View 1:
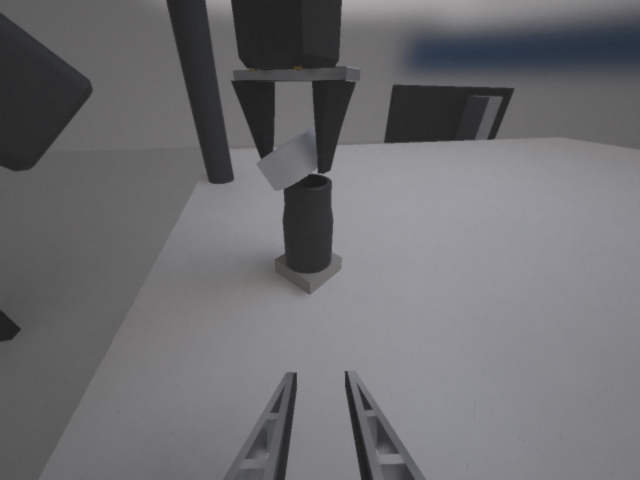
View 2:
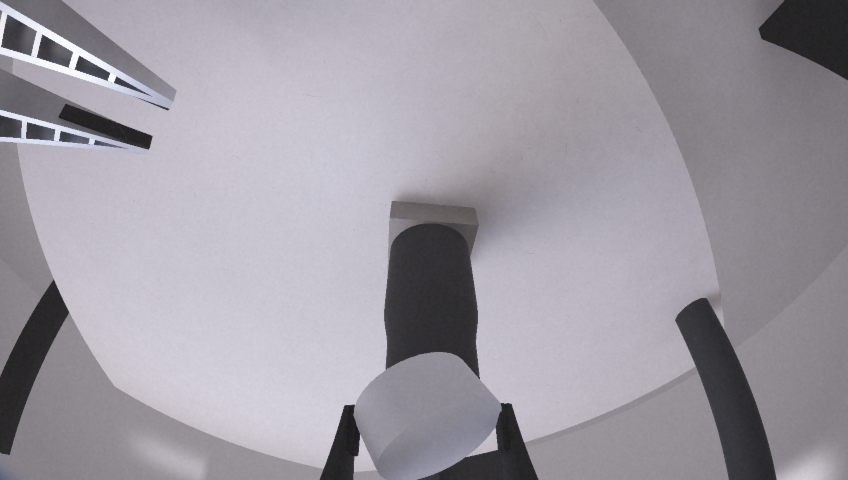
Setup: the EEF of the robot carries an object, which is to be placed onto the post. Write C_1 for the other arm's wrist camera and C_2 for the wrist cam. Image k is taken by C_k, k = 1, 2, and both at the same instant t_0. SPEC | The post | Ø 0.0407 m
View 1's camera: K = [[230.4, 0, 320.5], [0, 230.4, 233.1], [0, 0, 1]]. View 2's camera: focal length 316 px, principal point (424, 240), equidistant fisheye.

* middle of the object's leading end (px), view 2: (413, 398)

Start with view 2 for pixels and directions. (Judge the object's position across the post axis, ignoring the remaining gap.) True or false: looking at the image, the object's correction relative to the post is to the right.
True

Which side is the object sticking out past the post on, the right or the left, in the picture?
left

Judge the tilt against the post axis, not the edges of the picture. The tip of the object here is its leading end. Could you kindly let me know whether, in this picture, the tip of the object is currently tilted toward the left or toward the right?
The tip is tilted toward the left.
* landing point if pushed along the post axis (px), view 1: (300, 188)
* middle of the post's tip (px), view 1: (307, 180)
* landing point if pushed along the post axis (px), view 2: (414, 369)

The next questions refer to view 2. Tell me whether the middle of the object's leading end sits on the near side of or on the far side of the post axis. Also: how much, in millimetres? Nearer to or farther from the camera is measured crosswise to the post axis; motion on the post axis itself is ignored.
near side, 18.0 mm

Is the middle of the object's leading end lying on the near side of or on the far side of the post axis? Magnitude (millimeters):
near side, 18.0 mm
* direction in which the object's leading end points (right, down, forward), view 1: [0.50, 0.75, 0.42]
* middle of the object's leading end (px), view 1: (300, 173)
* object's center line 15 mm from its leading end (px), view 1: (288, 154)
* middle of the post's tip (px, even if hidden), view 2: (432, 386)
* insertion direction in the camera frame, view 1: [-0.02, 0.85, 0.53]
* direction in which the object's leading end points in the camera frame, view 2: [-0.45, -0.37, 0.81]

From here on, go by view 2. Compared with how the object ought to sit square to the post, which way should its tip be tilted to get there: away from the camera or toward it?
Toward it

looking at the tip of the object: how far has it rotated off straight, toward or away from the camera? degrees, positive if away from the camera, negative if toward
+17°
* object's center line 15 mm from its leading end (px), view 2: (433, 429)
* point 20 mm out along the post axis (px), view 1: (307, 155)

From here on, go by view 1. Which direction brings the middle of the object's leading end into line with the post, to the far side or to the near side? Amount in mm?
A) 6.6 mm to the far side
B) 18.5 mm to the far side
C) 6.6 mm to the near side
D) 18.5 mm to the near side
B

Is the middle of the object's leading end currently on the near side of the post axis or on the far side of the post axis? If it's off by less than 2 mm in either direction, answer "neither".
near side
